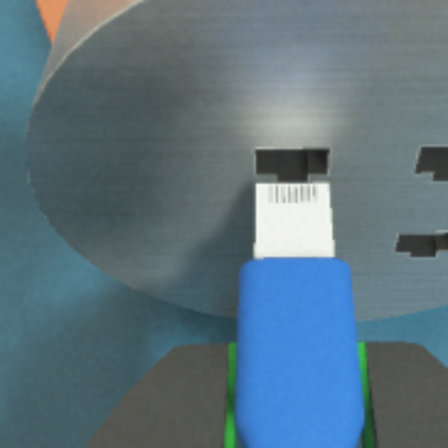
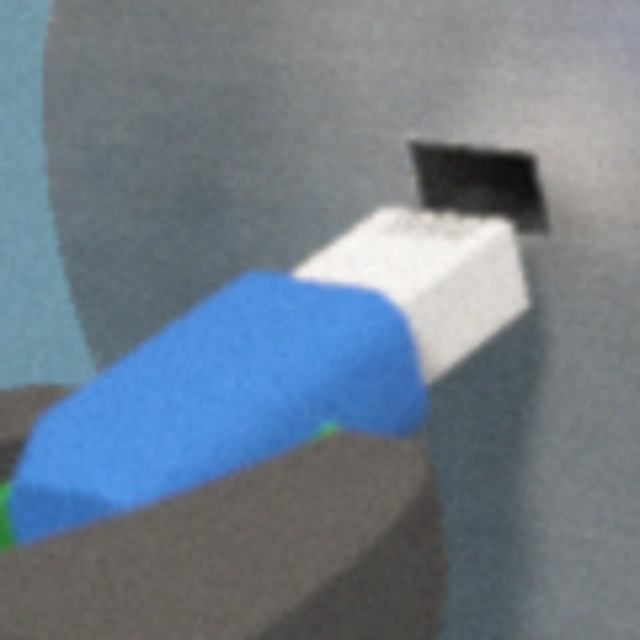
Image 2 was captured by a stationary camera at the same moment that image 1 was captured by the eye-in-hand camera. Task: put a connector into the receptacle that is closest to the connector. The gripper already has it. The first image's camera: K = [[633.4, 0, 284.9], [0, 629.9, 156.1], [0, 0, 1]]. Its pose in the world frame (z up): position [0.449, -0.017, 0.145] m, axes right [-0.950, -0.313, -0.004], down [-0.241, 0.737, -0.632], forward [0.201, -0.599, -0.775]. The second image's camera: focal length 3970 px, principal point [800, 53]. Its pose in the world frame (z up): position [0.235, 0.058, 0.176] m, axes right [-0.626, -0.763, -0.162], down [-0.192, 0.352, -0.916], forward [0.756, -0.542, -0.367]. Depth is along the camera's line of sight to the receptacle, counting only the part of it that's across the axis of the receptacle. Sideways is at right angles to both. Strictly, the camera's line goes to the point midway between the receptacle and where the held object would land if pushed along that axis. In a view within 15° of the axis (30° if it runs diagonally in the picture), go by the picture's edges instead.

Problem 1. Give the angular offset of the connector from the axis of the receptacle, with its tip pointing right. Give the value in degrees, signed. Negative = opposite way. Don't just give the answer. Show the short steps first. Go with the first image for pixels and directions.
Tip at [292, 194]
30 mm back along its center line: [297, 373]
If it were straight, that would be at [296, 374]
The difference has a component of 1.0 px right
At about 7.42 px/mm, that's 1.0 / 7.42 = 0.1 mm
Its back end leans asin(0.1 / 30) = 0° that way
Answer: 0

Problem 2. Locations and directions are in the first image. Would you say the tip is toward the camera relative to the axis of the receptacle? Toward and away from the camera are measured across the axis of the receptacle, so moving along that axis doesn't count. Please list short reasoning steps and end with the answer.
The first image: tip at [292, 194], receptacle at [292, 162]
The second image: tip at [457, 255], receptacle at [479, 187]
Let g be the gap along the axis, d the offset away from the first image's camera, and s the offset to the right in the first image
s ≈ -0.1 mm
In the first image it looks 5.4 mm out along the axis: 0.78 g + 0.62 d = 5.4
In the second image it looks 3.1 mm across the axis (down is positive): 0.85 d + 0.52 s = 3.1
Solving: g = 4.0 mm, d = 3.7 mm
Answer: no

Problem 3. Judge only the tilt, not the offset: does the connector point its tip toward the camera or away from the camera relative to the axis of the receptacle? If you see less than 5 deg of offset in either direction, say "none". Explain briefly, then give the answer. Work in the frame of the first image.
Tip at [292, 194]
30 mm back along its center line: [297, 373]
If it were straight, that would be at [296, 374]
The difference has a component of 0.4 px toward the camera
At about 2.69 px/mm, that's 0.4 / 2.69 = 0.1 mm
Its back end leans asin(0.1 / 30) = 0° that way
Answer: none
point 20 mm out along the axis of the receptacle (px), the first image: [295, 269]
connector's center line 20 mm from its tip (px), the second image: [290, 379]
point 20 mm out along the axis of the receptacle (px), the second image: [313, 308]
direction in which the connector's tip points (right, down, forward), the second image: [0.51, -0.39, 0.76]
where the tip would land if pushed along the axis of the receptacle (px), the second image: [488, 232]
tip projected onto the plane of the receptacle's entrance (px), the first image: [291, 175]
